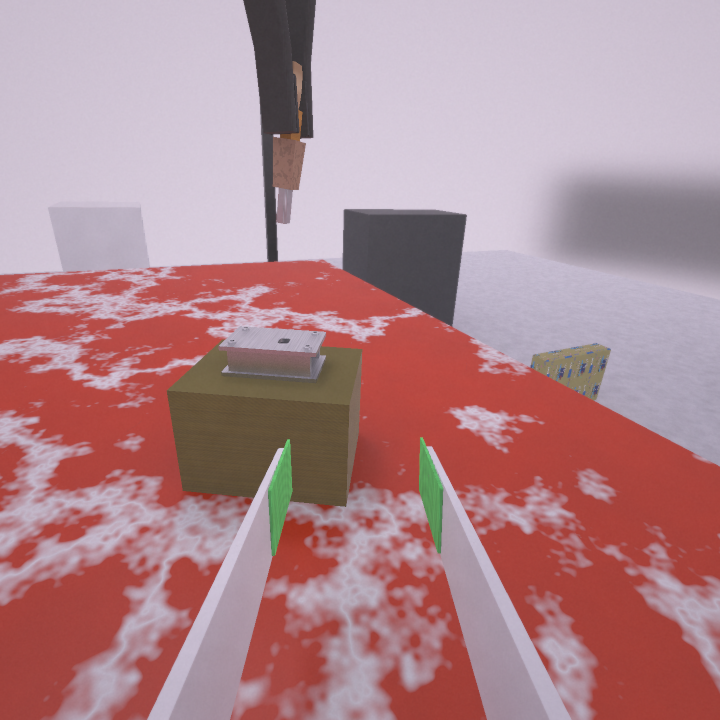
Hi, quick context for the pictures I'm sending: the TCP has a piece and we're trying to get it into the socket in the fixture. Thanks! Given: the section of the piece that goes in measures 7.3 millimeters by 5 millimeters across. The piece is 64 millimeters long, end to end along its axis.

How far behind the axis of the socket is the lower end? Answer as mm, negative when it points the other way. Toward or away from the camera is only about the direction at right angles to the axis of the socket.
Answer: -10.5
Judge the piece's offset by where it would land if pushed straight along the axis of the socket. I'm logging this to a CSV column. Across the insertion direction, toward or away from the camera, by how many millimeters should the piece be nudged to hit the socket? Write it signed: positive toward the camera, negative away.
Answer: -10.5
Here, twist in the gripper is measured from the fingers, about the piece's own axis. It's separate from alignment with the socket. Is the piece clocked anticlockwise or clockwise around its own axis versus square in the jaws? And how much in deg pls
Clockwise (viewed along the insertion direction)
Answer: Can't tell exactly from this view: somewhere between 25 deg clockwise and 5 deg anticlockwise. A closer look or another angle would help.
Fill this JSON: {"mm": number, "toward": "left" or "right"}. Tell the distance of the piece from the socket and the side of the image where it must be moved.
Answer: {"mm": 1.5, "toward": "left"}
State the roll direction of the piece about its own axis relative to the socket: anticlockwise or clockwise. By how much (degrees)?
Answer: Hard to tell from this view: probably between 19 deg clockwise and 12 deg anticlockwise. A closer look or another angle would help.
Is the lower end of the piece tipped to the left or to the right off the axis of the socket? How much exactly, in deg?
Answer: 7 deg left
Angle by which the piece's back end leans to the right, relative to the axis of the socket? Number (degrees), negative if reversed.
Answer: 7
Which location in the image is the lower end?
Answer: (283,222)
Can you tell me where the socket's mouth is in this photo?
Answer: (284,340)
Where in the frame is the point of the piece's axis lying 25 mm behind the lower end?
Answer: (287,165)
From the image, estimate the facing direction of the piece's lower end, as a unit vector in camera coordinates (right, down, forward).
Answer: [-0.15, 0.91, 0.39]
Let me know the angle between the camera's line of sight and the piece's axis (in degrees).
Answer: 83
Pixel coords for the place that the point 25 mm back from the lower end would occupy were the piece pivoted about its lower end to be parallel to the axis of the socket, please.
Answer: (281,164)
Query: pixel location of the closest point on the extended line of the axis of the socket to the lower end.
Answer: (279,220)
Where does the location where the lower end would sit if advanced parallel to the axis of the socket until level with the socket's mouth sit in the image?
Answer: (287,347)
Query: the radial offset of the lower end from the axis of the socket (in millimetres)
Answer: 10.6
